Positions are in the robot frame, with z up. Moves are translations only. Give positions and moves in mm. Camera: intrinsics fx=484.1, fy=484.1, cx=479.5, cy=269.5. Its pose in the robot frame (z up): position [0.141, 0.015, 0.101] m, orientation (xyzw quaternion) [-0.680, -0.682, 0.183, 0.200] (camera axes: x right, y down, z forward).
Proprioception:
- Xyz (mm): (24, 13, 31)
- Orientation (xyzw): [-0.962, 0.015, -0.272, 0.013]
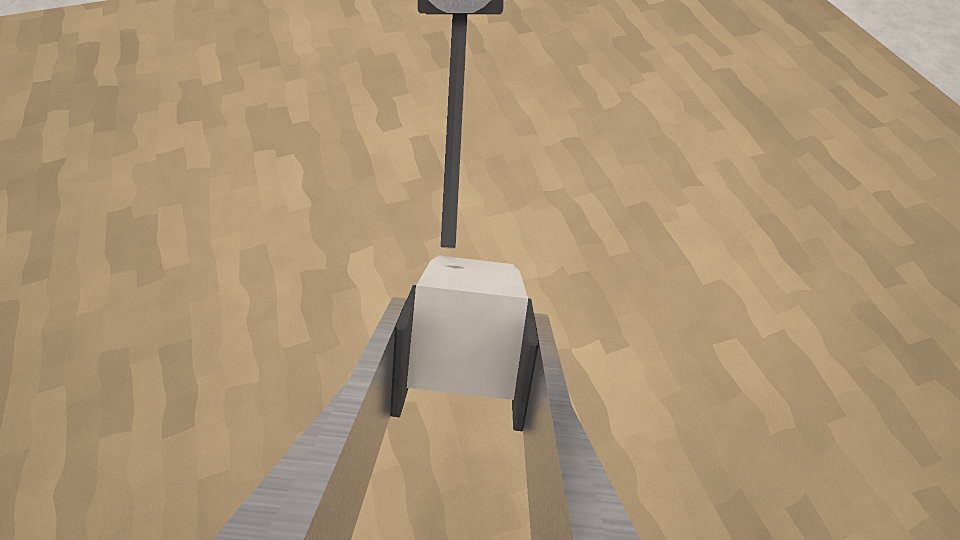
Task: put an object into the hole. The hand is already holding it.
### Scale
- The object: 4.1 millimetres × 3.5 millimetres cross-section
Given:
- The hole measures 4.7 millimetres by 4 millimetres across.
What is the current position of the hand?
(24, 13, 31)

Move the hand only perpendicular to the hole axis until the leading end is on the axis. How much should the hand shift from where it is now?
(5, 2, 5)
